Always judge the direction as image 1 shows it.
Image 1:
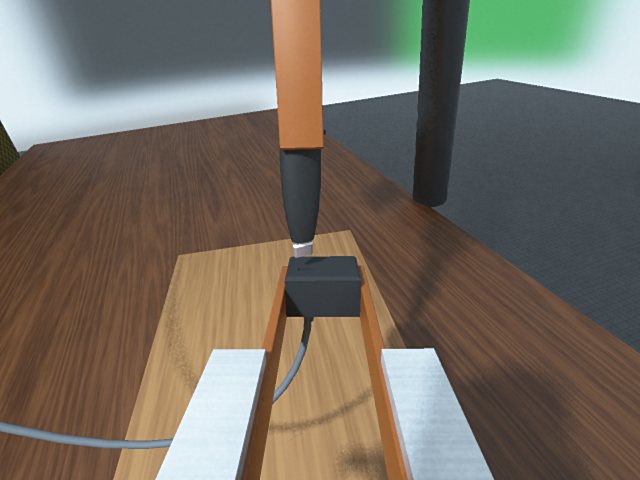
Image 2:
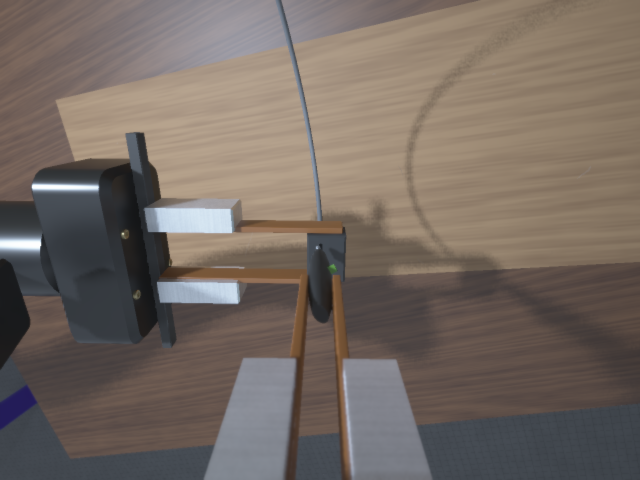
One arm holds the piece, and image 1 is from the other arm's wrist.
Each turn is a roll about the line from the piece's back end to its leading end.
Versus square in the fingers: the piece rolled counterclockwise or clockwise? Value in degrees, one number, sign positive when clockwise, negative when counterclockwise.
-29

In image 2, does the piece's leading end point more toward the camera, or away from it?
Away

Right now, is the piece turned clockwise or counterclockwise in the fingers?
Counterclockwise
